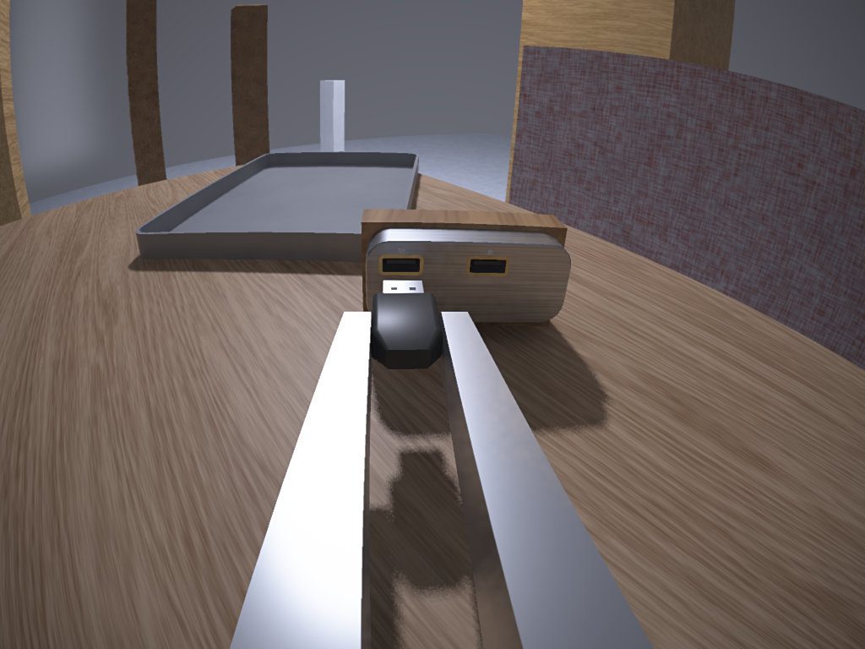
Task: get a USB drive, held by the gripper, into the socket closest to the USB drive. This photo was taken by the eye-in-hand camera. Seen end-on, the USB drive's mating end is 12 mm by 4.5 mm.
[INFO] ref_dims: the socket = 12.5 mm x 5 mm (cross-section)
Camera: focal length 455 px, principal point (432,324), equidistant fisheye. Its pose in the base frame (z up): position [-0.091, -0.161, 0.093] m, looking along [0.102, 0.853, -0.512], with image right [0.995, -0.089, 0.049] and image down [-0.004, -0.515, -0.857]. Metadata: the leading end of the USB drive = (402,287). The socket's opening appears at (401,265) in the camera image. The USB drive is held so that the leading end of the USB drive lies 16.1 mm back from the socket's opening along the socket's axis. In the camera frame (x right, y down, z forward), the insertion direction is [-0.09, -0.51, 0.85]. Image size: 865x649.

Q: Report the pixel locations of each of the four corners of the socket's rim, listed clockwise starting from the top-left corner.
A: (382,258), (420,258), (419,272), (382,272)

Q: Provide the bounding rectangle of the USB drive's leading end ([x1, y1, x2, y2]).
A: [382, 280, 422, 293]

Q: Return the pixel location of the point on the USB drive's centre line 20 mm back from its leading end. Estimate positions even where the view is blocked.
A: (404,320)

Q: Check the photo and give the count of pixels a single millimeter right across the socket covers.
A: 3.0

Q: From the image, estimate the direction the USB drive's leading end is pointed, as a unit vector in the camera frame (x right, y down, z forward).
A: [-0.09, -0.51, 0.85]

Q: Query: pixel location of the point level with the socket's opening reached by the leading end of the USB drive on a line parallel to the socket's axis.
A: (401,265)

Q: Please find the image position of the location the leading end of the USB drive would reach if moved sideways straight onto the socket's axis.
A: (402,286)

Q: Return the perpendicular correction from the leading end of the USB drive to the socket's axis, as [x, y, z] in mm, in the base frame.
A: [0.0, 0.0, 0.2]

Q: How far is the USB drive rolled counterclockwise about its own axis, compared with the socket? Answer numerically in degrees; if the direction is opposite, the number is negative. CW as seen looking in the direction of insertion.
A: 0

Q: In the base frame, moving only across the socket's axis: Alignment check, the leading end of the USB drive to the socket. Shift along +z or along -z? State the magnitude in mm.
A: 0 mm

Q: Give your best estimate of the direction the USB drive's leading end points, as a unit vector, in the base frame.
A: [0.00, 1.00, 0.00]

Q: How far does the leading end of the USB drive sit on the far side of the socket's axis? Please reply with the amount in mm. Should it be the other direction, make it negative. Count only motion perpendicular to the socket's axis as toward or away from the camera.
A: 0
